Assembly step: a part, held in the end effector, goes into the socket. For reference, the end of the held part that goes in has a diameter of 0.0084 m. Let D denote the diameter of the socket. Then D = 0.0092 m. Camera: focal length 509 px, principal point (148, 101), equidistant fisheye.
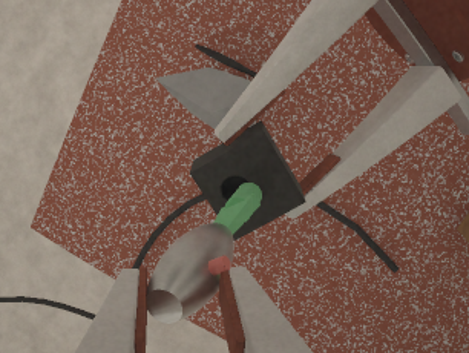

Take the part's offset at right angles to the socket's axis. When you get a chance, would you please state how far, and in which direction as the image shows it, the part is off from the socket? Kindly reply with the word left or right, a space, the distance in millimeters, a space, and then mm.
right 4.9 mm

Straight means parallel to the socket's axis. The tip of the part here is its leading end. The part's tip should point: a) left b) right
a
